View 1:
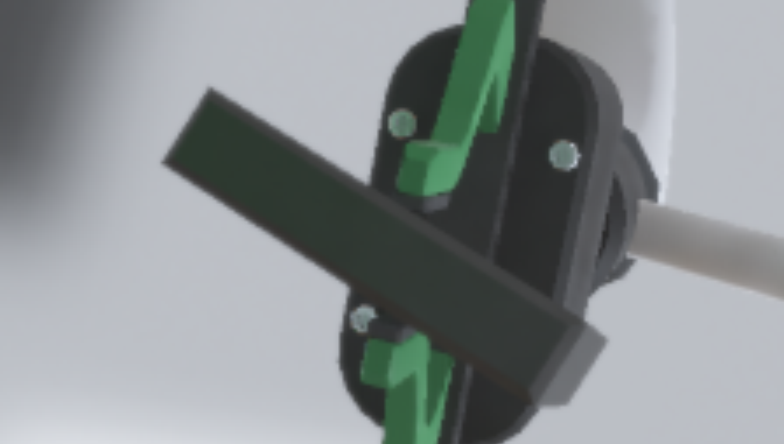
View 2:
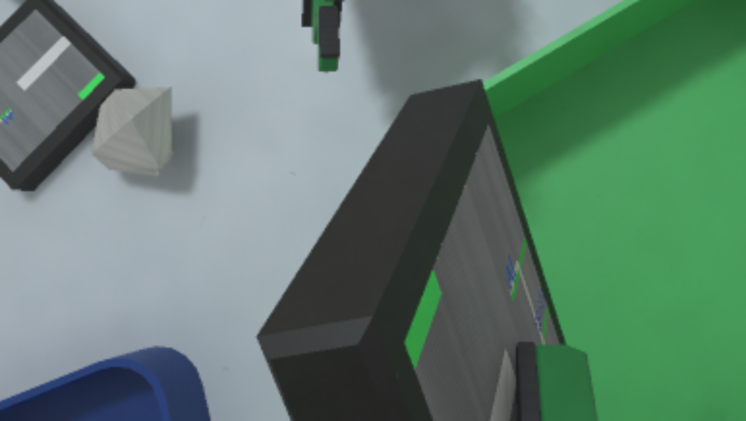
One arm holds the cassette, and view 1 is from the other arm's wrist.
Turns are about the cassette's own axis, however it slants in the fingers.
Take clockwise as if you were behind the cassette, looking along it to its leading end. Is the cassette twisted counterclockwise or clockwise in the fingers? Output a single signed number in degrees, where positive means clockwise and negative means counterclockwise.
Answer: -20

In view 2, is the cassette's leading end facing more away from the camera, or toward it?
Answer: Away

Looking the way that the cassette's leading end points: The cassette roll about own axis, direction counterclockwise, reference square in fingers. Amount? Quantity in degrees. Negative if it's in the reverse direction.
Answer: 20

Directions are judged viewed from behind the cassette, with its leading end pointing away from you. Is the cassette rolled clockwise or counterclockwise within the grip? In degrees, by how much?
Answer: 20° counterclockwise

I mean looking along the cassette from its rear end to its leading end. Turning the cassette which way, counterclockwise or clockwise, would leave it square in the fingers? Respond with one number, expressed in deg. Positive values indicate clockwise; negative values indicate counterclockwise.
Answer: 20
